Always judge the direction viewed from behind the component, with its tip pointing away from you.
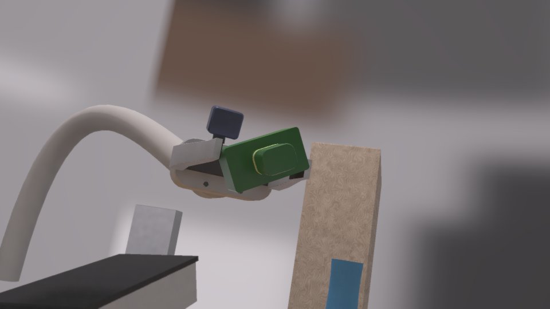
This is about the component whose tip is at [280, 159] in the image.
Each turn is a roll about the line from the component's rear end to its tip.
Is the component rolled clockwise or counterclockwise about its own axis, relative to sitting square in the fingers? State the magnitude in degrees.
Clockwise, 29 degrees
